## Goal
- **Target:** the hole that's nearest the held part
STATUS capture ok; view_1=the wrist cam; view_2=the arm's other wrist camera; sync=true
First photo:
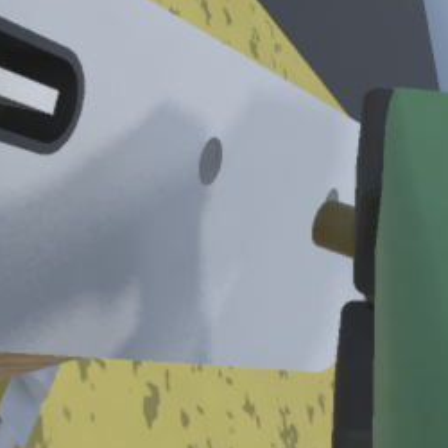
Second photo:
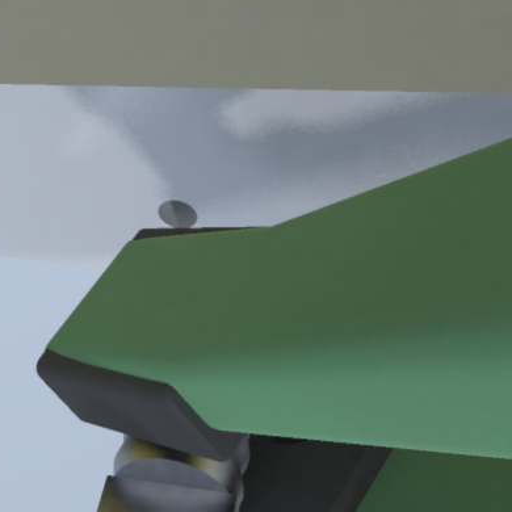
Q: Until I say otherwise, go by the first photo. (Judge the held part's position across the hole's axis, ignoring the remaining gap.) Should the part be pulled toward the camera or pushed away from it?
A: pushed
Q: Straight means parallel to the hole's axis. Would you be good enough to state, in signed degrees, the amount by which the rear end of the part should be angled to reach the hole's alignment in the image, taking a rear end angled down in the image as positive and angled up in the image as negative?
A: -6°
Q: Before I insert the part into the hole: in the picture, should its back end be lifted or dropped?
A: Lifted
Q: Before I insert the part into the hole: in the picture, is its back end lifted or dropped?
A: Dropped
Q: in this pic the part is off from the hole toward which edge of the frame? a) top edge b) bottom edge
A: b
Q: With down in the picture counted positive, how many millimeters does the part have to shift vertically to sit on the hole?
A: -3.8 mm
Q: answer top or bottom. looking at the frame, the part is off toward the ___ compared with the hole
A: bottom
